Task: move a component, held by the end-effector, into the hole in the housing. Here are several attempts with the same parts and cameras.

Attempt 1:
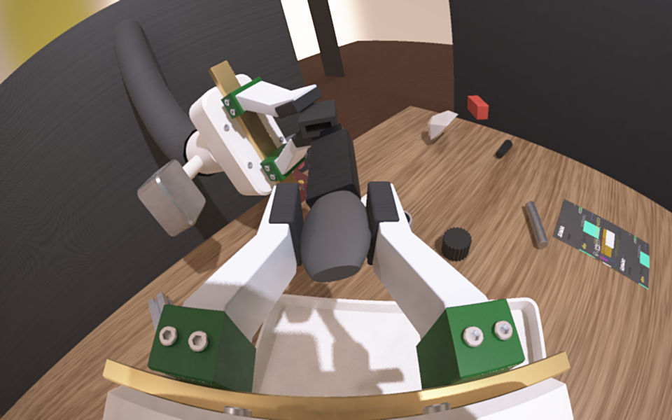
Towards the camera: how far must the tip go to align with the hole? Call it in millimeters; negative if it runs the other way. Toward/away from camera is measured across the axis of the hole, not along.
0.8

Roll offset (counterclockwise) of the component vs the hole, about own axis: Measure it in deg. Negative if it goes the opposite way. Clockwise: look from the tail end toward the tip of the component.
14.9

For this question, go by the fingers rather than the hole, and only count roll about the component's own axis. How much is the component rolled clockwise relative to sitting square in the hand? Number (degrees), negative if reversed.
-24.1

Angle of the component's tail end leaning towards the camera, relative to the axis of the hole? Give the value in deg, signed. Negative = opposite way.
0.0
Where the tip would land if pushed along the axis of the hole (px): (331, 129)
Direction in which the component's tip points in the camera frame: [-0.02, -0.70, 0.71]

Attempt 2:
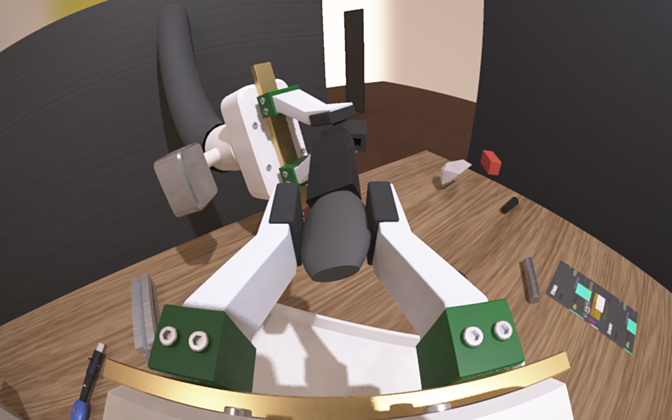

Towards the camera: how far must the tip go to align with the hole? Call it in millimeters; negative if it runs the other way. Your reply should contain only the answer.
-6.0

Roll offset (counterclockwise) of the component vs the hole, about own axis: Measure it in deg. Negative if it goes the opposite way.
24.7

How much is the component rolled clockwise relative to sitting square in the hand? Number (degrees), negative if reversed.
-24.7

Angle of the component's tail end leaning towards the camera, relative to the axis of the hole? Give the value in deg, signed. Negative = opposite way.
-6.0
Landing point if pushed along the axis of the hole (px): (333, 128)
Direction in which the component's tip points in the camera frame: [-0.01, -0.70, 0.71]

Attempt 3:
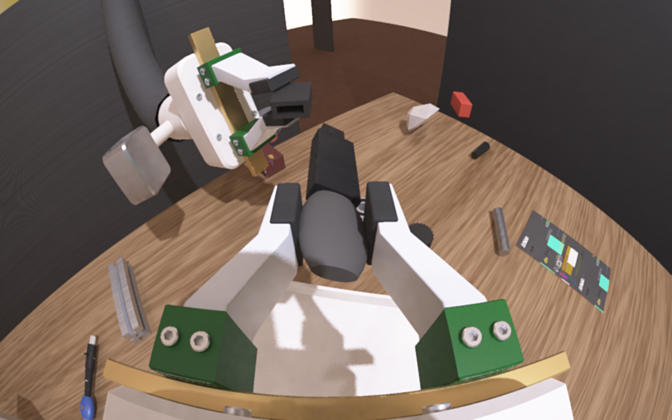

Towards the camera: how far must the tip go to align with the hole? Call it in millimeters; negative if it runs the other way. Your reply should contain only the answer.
9.2

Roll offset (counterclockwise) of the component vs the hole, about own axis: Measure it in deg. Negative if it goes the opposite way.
-28.3

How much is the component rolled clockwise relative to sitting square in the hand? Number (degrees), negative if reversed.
28.3

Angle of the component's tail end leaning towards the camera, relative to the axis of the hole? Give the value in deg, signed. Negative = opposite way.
5.6
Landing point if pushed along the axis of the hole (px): (332, 129)
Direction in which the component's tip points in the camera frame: [-0.01, -0.70, 0.71]

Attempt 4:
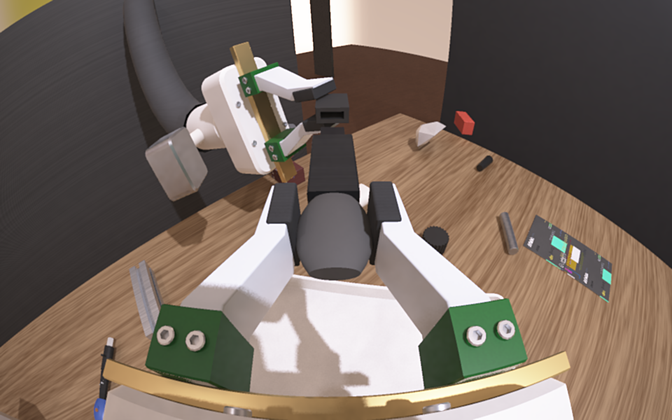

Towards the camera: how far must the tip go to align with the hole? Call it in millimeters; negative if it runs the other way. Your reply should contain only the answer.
0.0

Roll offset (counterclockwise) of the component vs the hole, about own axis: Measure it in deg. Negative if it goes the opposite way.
0.0

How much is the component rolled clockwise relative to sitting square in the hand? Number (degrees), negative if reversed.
0.0

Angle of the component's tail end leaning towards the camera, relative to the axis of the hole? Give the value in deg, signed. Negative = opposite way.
0.0
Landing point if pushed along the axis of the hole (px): (332, 115)
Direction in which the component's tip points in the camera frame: [-0.01, -0.70, 0.71]

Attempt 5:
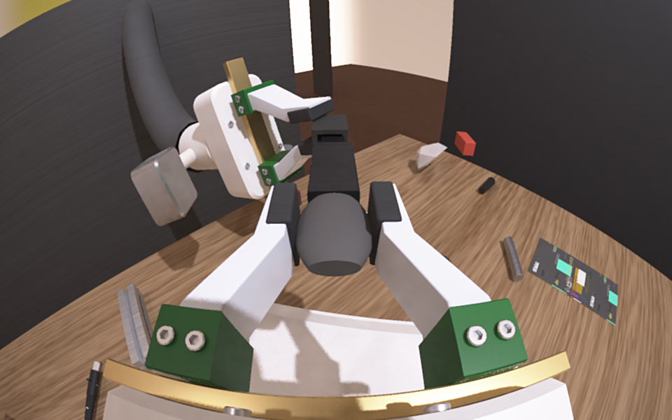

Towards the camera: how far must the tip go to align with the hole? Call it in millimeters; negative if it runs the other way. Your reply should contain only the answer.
0.5

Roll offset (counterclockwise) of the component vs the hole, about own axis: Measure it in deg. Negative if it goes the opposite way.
0.7

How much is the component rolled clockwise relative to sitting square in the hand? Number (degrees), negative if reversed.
0.0

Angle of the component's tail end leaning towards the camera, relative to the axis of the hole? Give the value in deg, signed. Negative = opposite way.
1.5
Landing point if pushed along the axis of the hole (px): (332, 139)
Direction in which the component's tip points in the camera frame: [-0.01, -0.63, 0.78]

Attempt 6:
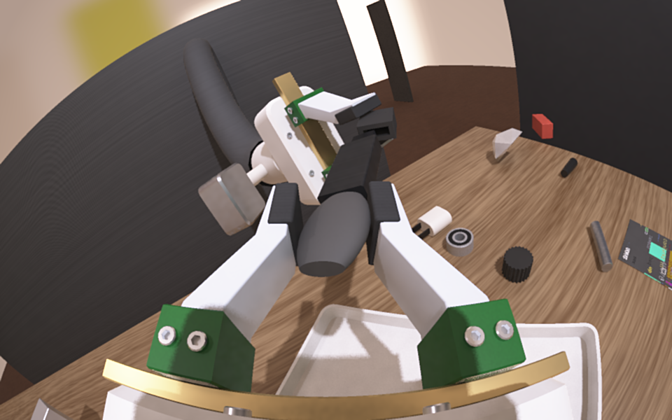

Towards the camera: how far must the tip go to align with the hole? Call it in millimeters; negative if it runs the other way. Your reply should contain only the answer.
2.7

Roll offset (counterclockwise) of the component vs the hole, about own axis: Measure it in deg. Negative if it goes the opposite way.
9.4

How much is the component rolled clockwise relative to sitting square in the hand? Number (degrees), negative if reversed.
-26.3

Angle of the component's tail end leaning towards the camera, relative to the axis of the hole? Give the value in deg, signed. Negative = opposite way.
-2.1
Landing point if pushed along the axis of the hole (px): (365, 134)
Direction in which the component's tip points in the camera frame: [0.23, -0.65, 0.73]

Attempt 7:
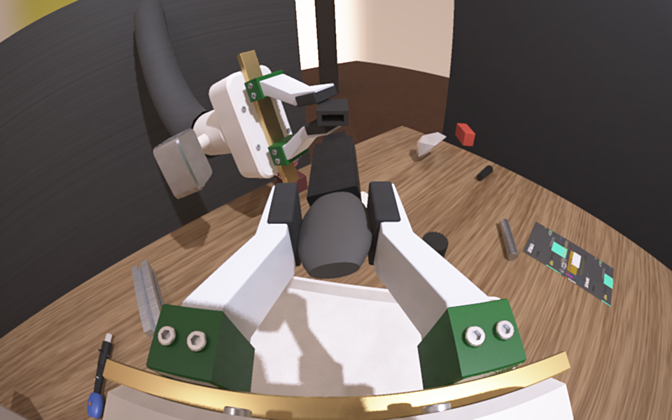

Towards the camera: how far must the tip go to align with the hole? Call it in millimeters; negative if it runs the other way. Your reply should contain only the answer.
0.1

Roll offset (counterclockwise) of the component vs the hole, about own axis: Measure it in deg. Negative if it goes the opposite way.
15.9

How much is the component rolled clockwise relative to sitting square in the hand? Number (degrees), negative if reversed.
-15.9

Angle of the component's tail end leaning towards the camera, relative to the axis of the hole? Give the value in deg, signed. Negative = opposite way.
0.0
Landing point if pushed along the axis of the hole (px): (335, 118)
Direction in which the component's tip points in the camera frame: [0.01, -0.66, 0.76]

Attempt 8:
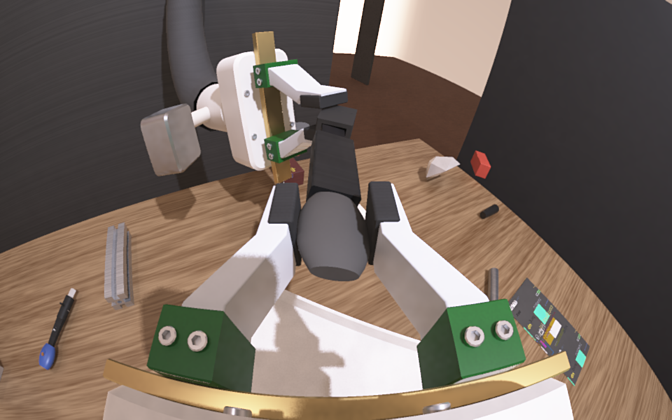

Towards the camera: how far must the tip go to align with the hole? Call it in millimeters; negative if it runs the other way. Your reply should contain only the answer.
-1.8

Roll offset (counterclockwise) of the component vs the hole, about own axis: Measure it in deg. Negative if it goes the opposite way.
-9.8

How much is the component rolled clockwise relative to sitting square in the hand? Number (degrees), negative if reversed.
19.7
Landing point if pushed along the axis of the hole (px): (333, 126)
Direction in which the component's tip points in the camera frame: [-0.01, -0.70, 0.71]
